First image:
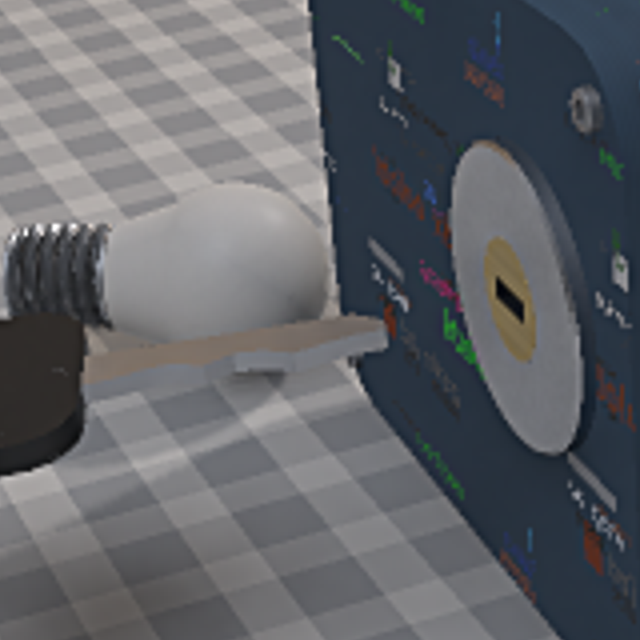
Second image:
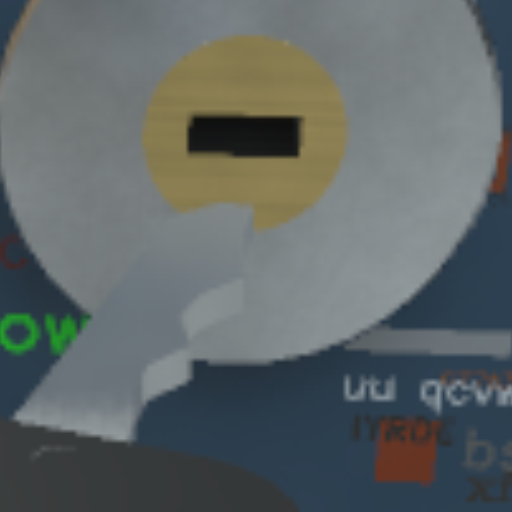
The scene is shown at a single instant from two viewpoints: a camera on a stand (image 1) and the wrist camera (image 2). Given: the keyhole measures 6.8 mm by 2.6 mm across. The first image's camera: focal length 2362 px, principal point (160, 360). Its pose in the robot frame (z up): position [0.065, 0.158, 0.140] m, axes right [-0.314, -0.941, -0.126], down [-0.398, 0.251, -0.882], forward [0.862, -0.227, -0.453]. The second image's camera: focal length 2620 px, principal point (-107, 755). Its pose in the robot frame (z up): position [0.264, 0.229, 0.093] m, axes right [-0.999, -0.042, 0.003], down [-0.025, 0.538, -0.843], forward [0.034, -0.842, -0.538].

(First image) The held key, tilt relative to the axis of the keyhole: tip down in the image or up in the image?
Down
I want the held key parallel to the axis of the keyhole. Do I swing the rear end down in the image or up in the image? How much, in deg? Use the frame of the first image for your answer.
Down, 5°
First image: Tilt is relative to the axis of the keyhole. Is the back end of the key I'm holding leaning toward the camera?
No.
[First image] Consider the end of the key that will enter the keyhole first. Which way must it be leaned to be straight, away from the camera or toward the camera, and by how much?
Away from the camera, 17°
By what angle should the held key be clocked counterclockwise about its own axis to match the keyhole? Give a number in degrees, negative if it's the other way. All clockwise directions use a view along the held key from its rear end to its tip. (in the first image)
0
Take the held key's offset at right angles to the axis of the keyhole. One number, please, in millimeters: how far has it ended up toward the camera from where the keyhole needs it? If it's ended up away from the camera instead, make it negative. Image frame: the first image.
-0.8 mm
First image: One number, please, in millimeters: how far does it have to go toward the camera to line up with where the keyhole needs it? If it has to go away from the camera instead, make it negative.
+0.8 mm
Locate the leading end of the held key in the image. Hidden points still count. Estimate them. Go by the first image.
(386, 333)
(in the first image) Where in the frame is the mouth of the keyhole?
(510, 299)
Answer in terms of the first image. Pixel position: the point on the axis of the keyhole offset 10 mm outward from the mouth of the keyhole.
(410, 323)
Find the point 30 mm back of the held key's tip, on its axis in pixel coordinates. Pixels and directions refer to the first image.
(74, 382)
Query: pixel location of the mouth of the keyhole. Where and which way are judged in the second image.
(244, 135)
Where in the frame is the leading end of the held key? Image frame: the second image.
(237, 221)
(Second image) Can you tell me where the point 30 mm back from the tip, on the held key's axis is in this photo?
(58, 468)
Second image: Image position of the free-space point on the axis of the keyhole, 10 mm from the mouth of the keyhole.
(247, 194)
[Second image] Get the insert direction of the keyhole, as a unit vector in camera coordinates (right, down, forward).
[0.09, -0.54, 0.84]
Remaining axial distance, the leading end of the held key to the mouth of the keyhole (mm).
12.3 mm
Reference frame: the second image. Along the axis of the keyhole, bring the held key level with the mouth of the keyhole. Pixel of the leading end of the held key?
(234, 147)
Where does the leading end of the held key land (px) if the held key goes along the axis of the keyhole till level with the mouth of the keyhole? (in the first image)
(508, 304)
